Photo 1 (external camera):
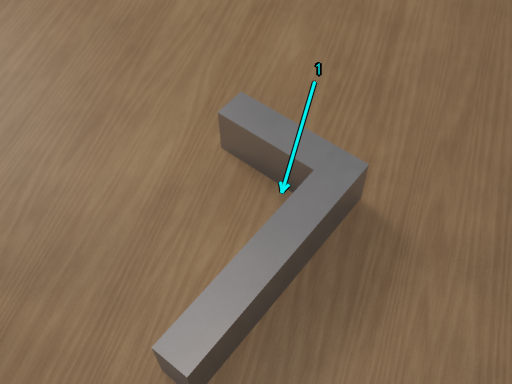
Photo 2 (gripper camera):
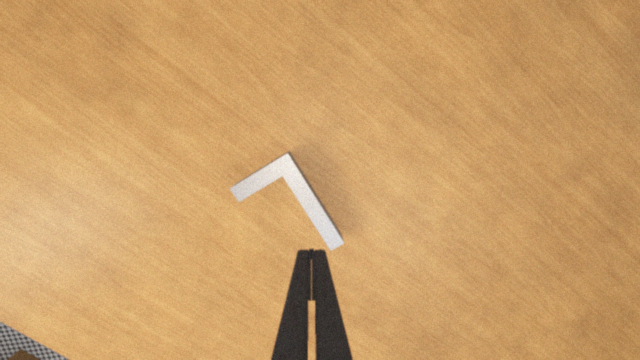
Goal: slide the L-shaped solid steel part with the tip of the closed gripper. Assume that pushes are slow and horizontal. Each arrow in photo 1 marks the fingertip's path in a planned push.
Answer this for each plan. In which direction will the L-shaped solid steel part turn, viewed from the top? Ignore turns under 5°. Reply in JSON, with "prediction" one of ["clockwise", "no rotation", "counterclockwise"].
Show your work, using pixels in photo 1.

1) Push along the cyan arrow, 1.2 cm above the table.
Center of mass: (272, 222)
Path: (314, 82) to (282, 191)
The line of the push goes through the center of mass.
That leaves almost no lever to turn it.
Answer: {"prediction": "no rotation"}
